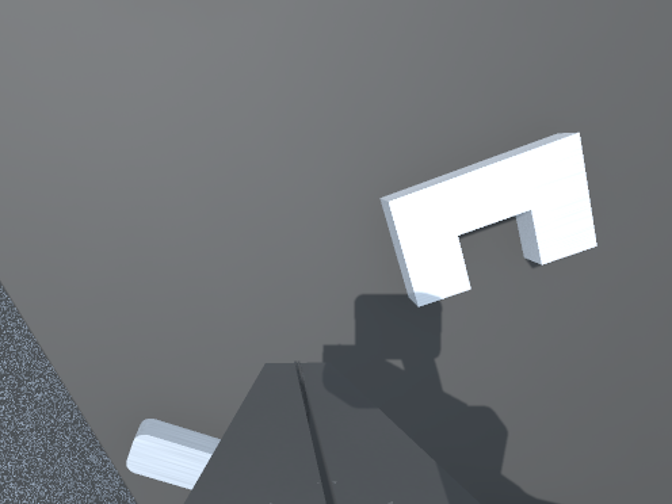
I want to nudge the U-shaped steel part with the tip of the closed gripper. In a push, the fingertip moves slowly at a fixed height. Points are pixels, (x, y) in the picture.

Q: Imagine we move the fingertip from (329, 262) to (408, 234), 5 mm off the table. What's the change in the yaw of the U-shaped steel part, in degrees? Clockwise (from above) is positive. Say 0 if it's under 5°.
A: 0
